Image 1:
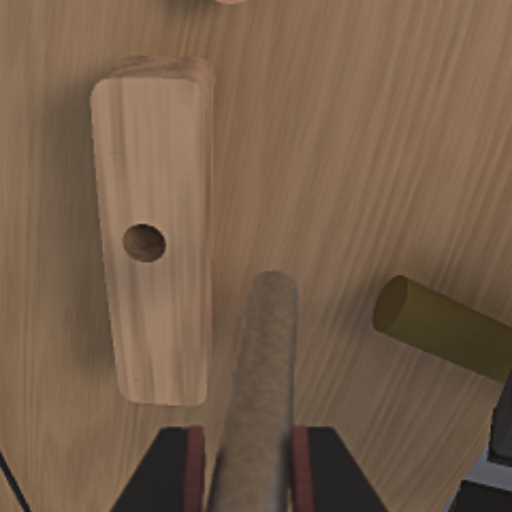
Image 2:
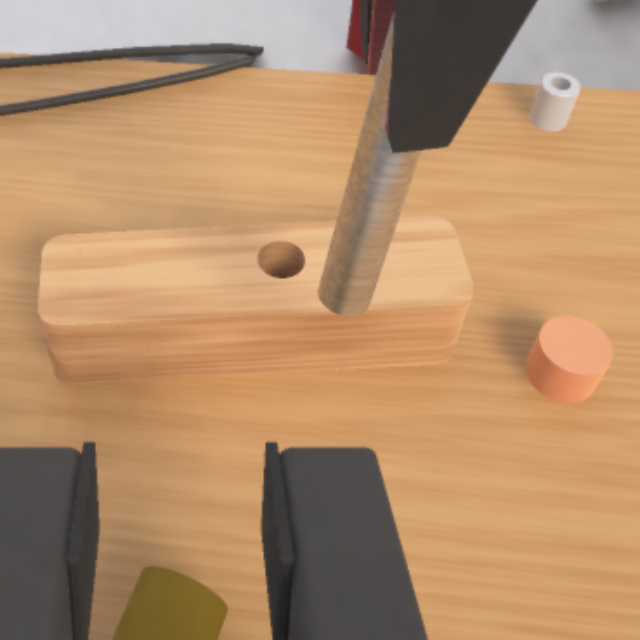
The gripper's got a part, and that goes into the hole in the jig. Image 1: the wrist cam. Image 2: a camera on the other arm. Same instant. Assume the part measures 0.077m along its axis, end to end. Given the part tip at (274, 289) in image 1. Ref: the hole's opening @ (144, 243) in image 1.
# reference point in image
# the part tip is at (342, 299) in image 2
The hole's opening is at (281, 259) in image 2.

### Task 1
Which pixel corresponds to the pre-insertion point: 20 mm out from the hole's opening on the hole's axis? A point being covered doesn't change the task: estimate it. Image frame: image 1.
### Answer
(129, 284)
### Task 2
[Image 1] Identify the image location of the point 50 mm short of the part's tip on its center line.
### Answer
(255, 446)
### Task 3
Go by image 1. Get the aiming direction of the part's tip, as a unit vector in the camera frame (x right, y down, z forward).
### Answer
[0.11, -0.35, 0.93]
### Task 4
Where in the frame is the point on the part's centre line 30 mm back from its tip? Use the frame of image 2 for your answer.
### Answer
(376, 190)
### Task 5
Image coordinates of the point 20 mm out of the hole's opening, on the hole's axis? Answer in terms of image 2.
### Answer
(285, 205)
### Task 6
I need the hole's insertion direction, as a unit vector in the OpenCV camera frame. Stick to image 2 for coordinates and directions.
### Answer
[0.03, 0.68, 0.74]
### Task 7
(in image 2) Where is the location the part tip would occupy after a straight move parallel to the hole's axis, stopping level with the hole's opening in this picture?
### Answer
(329, 376)
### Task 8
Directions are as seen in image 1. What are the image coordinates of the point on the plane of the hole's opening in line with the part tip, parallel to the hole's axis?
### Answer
(272, 226)
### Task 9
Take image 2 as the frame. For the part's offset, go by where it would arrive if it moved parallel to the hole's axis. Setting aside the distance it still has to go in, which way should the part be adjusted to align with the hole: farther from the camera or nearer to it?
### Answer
Farther
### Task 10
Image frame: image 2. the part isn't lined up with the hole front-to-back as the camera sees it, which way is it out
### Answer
forward, toward the camera
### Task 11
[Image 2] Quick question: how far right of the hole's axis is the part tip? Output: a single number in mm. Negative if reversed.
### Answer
15
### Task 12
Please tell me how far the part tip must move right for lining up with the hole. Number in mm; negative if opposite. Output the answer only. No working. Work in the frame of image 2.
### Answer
-15
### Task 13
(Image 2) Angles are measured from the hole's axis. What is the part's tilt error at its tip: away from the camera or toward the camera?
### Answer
The tip is off by 5° toward the camera.
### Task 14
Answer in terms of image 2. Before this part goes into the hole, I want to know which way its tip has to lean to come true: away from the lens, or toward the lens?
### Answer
Away from the lens
